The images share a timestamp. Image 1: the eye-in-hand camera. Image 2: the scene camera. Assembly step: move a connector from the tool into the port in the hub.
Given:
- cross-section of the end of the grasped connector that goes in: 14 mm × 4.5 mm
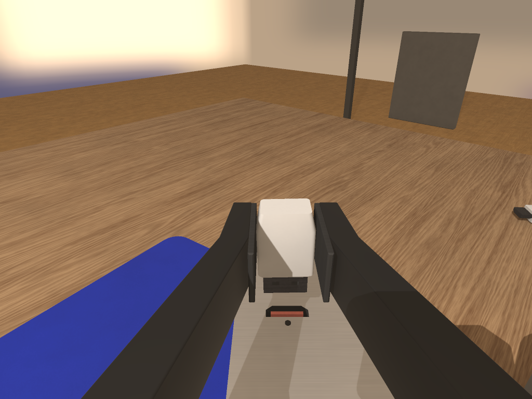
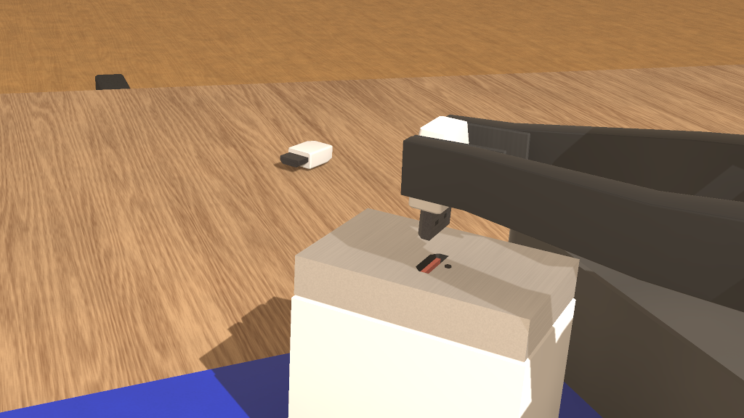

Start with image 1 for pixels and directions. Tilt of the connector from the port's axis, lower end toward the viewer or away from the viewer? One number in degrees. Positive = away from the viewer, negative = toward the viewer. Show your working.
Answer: If it were straight, the connector would be seen about 48° from end-on
It's seen about 46° from end-on
Its top leans 48 - 46 = 2° toward the viewer, so its lower end points away from the viewer
So: +2

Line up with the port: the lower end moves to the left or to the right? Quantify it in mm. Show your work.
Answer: Lower end at (284, 288), port at (287, 311)
Gap along the axis ≈ 10.3 mm
Pushed straight in, it lands at (284, 311)
Its miss has a component of 2.8 px to the left
Scale that way ≈ 2.92 px/mm
Offset = 2.8 / 2.92 = 1.0 mm
So: 1.0 mm right
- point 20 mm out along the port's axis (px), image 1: (288, 264)
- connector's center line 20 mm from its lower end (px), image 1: (285, 239)
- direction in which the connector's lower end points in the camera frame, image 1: [0.02, 0.87, 0.50]
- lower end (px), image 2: (432, 230)
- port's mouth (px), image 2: (430, 262)
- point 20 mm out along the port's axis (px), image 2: (436, 197)
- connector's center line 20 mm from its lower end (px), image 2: (439, 165)
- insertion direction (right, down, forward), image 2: [-0.05, 0.93, 0.37]
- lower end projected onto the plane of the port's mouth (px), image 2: (429, 263)
